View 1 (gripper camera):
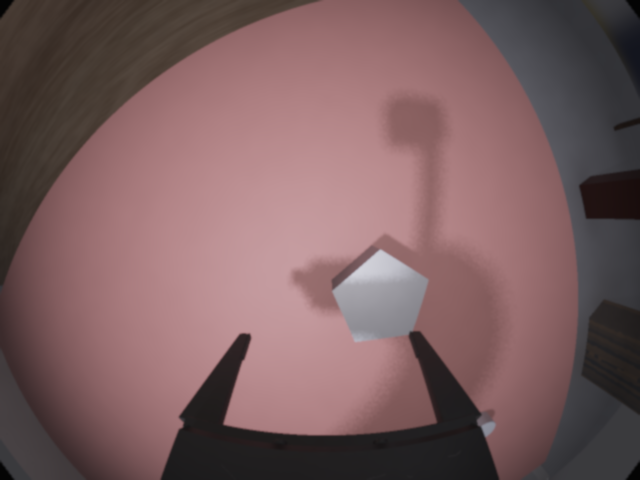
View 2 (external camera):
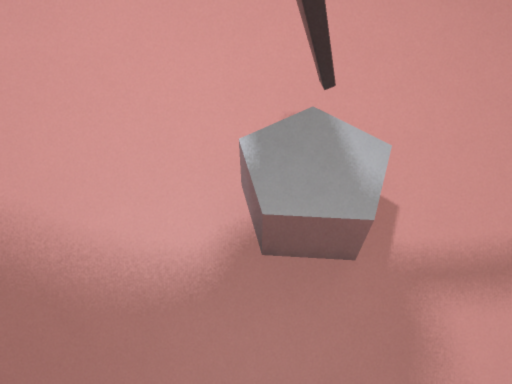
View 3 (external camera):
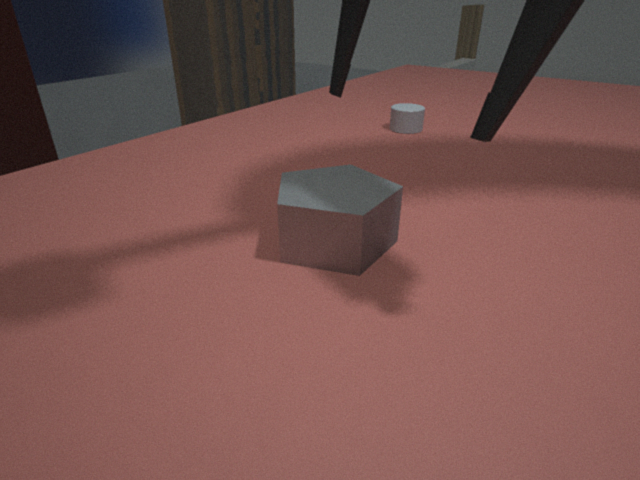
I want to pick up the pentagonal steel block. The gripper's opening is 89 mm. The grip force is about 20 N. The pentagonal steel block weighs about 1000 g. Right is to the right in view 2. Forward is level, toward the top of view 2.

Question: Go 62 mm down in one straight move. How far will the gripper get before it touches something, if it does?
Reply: About 47 mm
